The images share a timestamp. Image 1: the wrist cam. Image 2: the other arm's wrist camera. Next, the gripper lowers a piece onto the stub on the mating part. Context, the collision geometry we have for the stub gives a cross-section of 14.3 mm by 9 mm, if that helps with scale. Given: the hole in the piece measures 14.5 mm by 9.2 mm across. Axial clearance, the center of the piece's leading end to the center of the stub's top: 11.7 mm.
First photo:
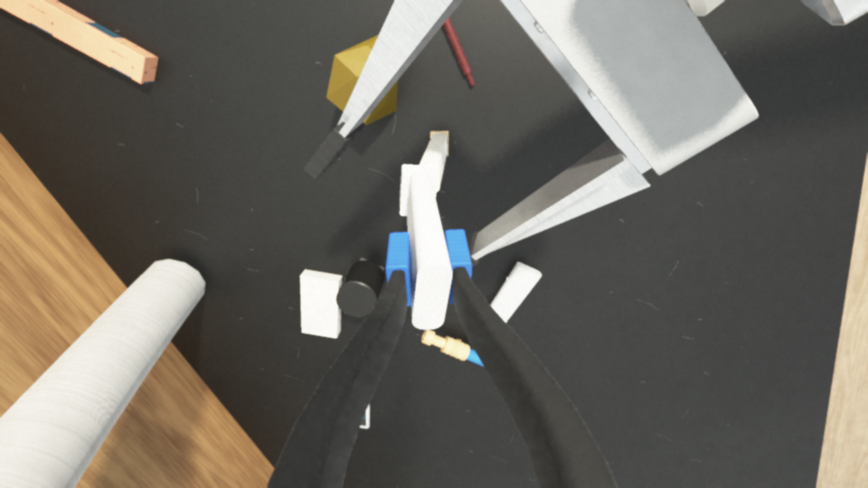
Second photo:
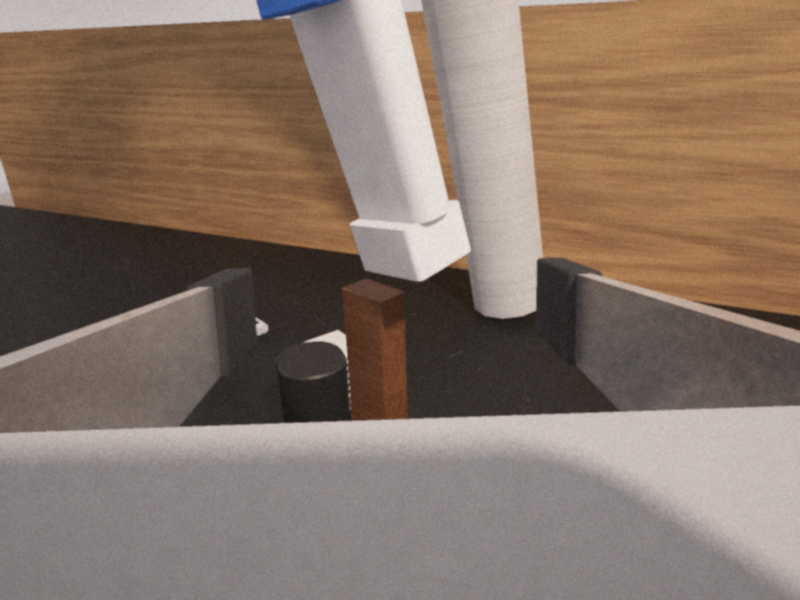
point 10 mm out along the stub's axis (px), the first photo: (417, 213)
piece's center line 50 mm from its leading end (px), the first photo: (424, 245)
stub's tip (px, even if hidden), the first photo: (420, 206)

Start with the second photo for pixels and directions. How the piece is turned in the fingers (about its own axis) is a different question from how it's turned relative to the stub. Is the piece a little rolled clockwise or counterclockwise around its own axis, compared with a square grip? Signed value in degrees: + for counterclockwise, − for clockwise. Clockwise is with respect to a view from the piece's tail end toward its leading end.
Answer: -8

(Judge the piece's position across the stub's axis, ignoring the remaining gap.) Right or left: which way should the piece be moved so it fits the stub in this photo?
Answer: left

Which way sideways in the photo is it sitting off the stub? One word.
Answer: right
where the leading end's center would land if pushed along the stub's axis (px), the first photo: (419, 178)
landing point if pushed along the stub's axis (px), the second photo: (417, 306)

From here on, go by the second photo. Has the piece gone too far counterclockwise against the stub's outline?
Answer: No

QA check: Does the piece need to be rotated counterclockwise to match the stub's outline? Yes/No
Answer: Yes
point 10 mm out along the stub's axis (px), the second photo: (370, 253)
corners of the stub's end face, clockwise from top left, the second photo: (341, 288), (365, 278), (404, 291), (380, 302)
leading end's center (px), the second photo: (416, 261)
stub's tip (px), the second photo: (372, 290)
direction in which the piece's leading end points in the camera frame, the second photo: [0.28, 0.87, 0.40]

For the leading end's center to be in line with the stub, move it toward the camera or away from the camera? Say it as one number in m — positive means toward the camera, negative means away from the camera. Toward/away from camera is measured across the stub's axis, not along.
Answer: -0.0112

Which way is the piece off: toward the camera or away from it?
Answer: Toward the camera, 11.2 mm.
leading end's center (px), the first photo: (416, 185)
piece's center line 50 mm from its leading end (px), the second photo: (349, 33)

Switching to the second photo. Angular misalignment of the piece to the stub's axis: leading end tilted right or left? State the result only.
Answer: right

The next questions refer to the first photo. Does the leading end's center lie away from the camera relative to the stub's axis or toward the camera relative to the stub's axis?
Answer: toward

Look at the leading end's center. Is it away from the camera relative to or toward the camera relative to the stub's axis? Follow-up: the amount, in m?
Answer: toward, 0.0148 m
